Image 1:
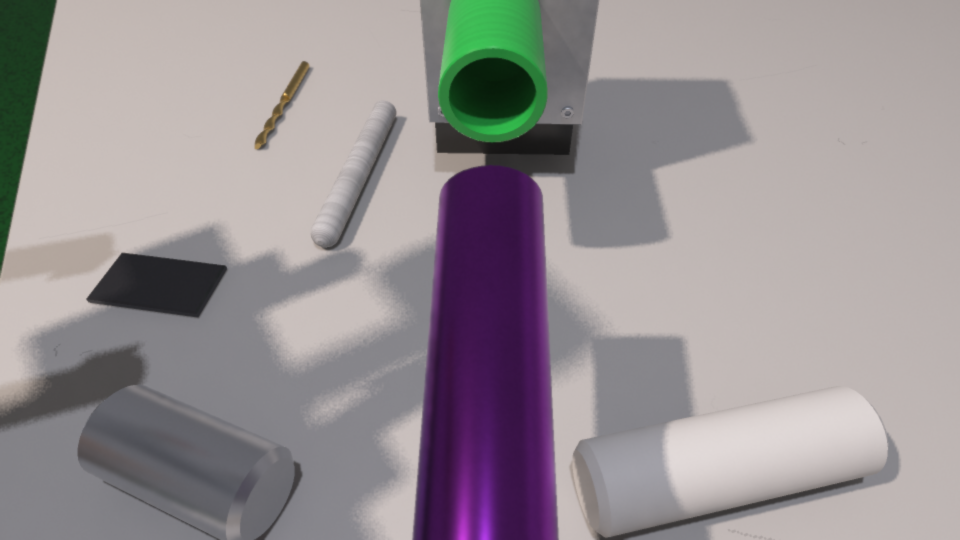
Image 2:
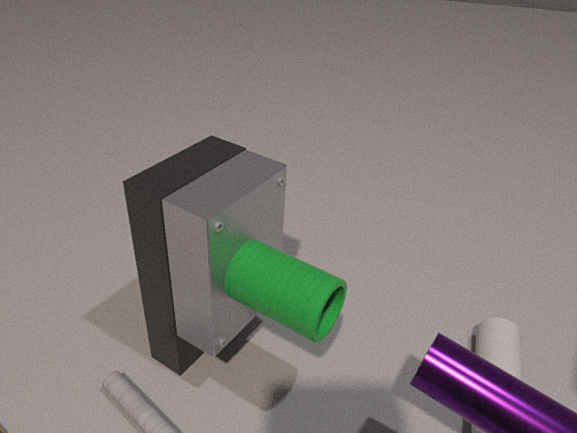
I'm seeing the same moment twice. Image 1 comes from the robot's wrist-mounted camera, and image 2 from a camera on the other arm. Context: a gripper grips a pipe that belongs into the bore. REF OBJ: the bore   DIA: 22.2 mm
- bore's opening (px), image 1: (492, 98)
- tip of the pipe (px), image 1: (491, 201)
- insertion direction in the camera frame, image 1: [0.03, -0.74, 0.67]
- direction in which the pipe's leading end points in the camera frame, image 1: [0.02, -0.83, 0.56]
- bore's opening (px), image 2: (330, 311)
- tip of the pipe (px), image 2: (424, 357)
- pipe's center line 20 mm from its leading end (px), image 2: (476, 389)
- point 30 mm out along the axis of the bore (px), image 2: (400, 346)
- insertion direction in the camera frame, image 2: [-0.83, -0.35, 0.43]
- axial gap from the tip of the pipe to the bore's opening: 39 mm
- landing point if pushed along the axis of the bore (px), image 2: (330, 311)
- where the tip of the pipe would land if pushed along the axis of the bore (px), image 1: (493, 98)
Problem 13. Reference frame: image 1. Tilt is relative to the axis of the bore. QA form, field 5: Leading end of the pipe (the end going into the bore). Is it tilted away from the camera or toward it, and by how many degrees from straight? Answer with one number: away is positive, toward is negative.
-8.1°
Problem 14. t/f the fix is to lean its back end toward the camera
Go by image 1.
true
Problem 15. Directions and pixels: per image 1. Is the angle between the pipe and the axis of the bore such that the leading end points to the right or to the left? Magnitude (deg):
0.2° left
